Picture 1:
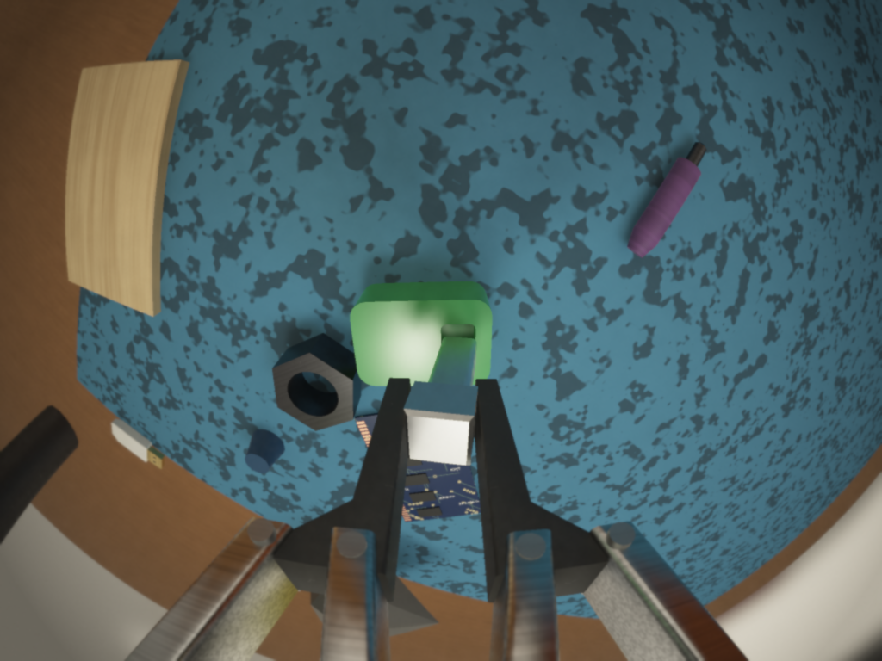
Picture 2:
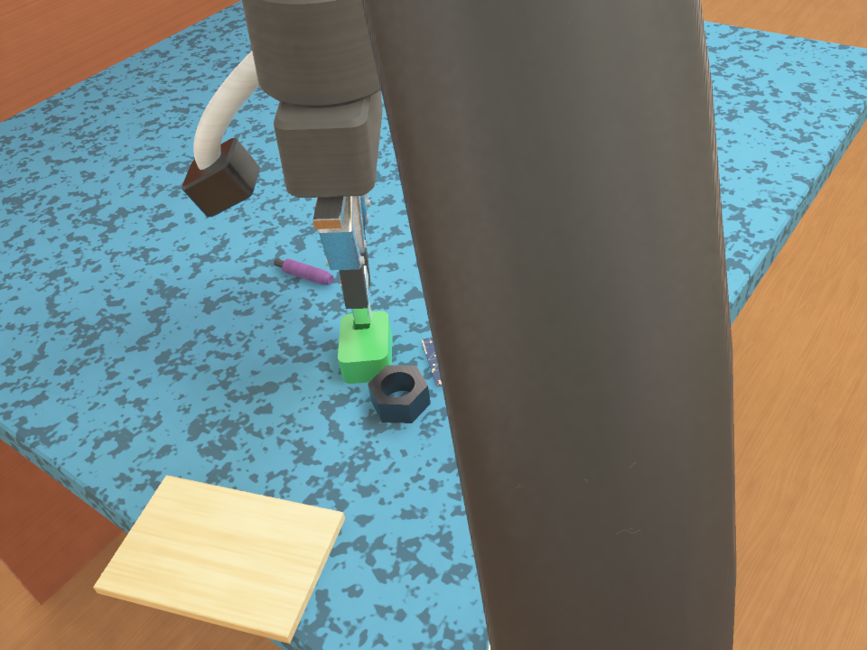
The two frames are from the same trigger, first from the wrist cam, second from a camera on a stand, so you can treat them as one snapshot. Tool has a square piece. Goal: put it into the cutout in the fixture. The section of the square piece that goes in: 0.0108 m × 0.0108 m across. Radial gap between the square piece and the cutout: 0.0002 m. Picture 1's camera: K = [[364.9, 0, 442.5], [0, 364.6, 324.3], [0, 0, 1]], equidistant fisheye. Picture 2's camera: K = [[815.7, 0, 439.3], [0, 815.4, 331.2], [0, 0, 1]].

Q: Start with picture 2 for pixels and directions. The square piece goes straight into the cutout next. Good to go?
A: No. Swing the square piece's tail end 8.3° away from the viewer, pivoting on its leading end. Shift the square piece 1.9 mm to the left. Then guide it straight in.
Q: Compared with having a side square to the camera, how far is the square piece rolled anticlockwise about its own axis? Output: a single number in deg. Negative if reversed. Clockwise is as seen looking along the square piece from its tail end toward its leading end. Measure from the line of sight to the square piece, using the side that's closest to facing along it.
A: -13.0
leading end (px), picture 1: x=459, y=352
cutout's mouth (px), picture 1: x=458, y=340
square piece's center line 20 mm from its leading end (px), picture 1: x=450, y=388
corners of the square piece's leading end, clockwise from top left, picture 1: x=442, y=336, x=477, y=338, x=475, y=368, x=442, y=366
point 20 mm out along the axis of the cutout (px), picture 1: x=460, y=372
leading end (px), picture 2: x=363, y=317
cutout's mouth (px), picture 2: x=361, y=323
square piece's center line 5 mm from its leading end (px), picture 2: x=362, y=312
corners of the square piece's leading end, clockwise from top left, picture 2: x=355, y=311, x=371, y=310, x=371, y=323, x=354, y=324
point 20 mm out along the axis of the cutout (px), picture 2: x=356, y=300
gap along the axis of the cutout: 5.1 mm
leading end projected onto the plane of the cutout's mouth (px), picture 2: x=364, y=323
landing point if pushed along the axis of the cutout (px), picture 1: x=458, y=345
